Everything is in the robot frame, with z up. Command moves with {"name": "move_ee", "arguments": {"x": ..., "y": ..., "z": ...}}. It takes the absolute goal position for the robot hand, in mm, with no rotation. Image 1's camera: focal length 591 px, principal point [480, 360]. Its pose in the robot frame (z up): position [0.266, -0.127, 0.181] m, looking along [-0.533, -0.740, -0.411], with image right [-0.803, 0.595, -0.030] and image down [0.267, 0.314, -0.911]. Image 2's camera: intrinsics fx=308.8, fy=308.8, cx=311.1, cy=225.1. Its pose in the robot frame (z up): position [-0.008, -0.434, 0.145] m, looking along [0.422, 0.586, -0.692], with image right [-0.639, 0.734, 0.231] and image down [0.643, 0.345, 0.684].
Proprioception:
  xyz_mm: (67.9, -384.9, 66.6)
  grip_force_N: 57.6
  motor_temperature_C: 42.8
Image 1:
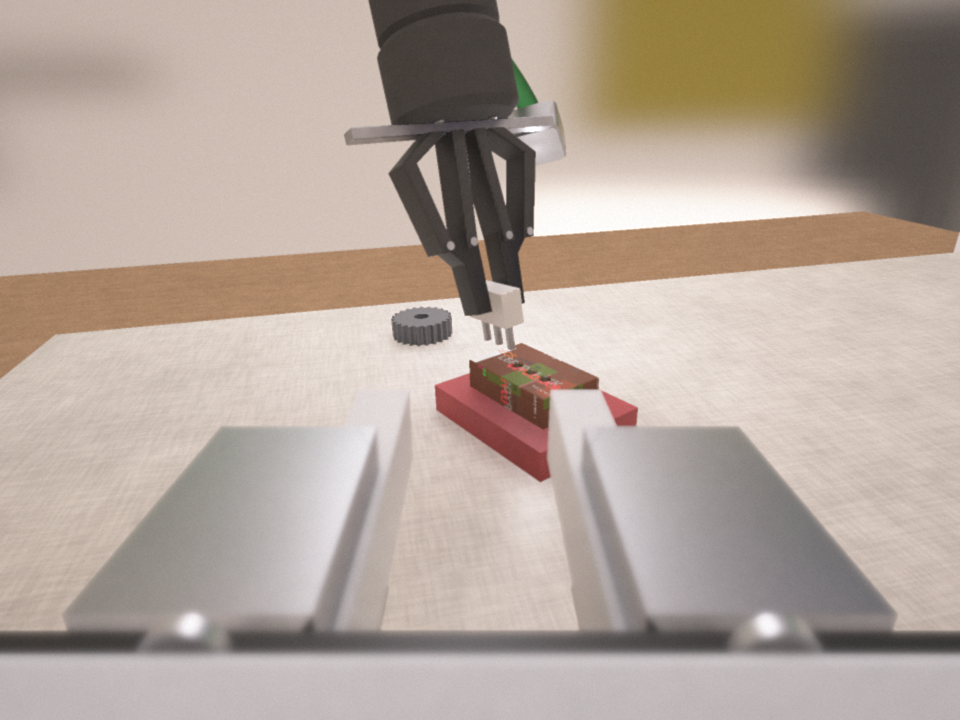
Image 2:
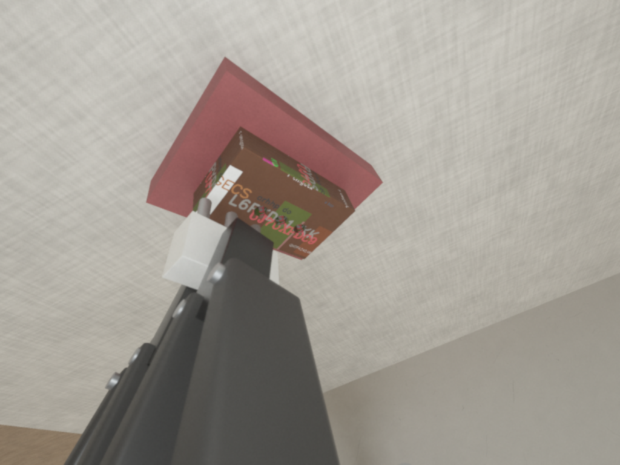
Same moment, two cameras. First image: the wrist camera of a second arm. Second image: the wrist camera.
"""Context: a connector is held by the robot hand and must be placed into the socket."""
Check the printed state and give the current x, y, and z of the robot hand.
(67.9, -384.9, 66.6)
